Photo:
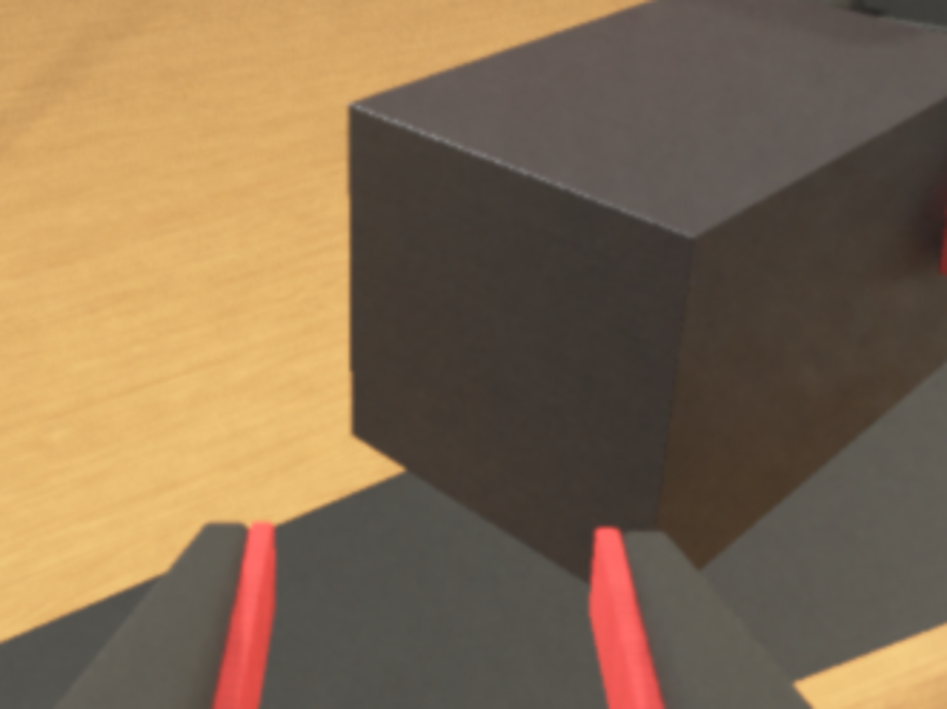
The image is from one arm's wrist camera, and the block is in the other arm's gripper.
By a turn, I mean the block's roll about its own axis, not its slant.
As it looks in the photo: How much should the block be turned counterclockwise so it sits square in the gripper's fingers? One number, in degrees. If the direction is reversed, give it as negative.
4

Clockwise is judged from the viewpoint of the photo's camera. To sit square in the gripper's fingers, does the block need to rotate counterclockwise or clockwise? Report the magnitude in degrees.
counterclockwise, 4 degrees

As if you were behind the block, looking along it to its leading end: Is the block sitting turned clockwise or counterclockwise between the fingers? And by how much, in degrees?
counterclockwise, 4 degrees

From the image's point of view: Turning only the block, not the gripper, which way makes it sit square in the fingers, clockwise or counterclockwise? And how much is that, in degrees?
counterclockwise, 4 degrees
